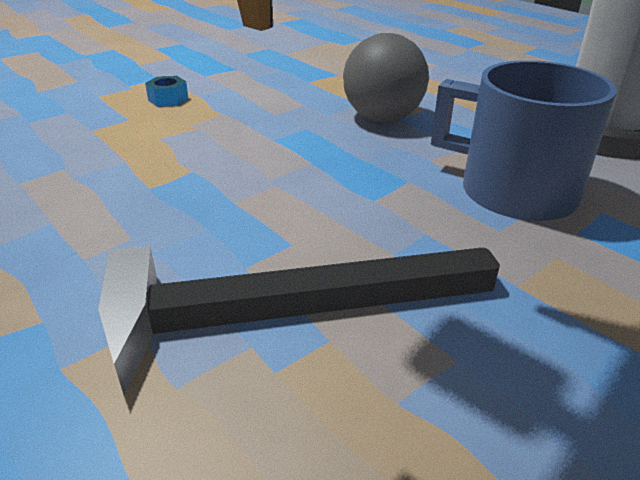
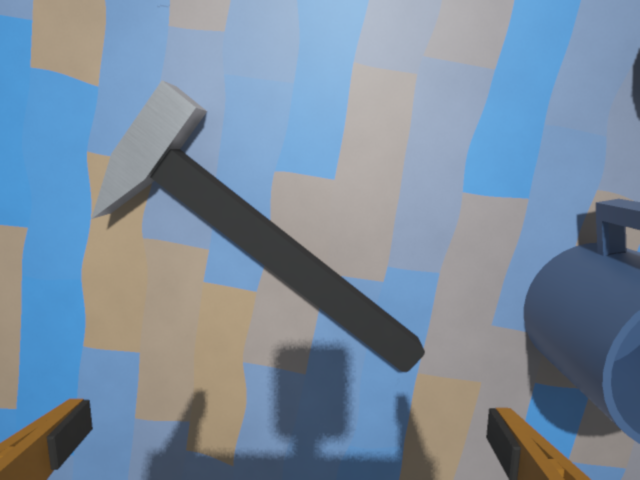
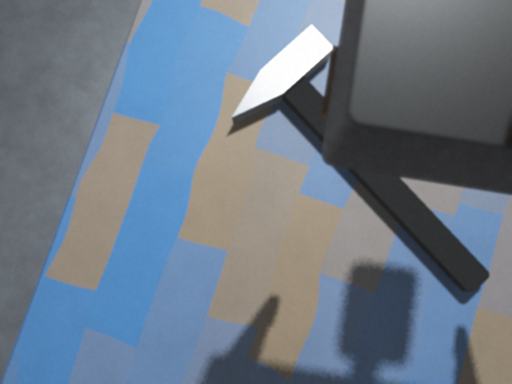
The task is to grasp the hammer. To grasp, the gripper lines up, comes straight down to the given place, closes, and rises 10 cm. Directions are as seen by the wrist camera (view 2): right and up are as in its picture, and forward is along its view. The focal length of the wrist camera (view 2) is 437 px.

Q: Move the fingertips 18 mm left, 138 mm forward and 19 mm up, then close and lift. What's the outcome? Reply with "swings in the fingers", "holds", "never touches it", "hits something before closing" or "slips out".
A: swings in the fingers
